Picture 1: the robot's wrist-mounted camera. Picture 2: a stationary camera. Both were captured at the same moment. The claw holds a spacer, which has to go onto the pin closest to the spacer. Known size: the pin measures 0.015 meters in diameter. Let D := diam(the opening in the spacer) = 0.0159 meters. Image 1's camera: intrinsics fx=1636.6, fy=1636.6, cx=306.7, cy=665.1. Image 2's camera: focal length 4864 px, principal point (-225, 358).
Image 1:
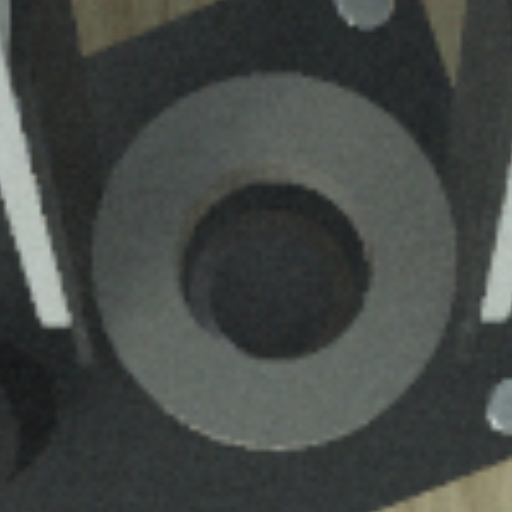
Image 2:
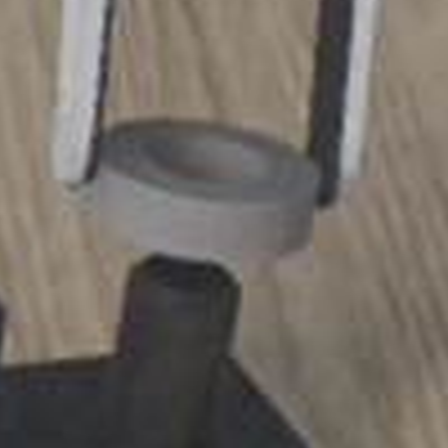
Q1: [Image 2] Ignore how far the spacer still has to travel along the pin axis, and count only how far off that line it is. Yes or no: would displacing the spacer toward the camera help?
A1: Yes
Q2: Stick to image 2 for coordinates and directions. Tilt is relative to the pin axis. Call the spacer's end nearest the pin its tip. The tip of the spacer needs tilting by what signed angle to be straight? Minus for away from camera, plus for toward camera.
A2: -8.4°
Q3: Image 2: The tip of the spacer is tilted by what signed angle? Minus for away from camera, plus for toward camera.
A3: +8.4°
